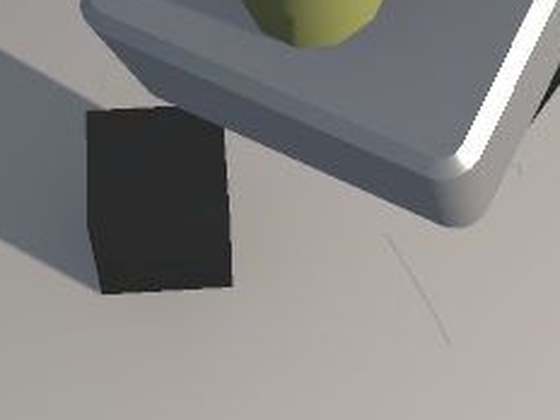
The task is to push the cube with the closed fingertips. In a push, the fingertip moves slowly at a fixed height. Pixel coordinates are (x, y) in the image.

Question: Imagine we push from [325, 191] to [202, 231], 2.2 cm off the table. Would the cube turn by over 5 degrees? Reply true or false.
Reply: true
